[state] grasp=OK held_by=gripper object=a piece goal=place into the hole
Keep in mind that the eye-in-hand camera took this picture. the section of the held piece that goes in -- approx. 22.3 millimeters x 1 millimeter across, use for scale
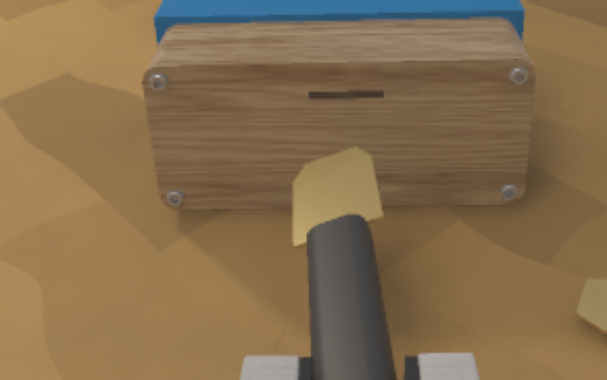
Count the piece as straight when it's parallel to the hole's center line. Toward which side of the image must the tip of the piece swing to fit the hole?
Right
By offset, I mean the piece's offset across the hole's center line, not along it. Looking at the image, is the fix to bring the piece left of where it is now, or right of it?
The fix is to bring it right.
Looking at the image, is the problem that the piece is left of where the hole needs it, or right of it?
It's left of it.
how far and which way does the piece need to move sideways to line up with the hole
4.3 mm right
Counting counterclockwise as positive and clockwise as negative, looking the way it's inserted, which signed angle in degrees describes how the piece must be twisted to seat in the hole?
-19°
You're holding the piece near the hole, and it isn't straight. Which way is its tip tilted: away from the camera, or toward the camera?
away
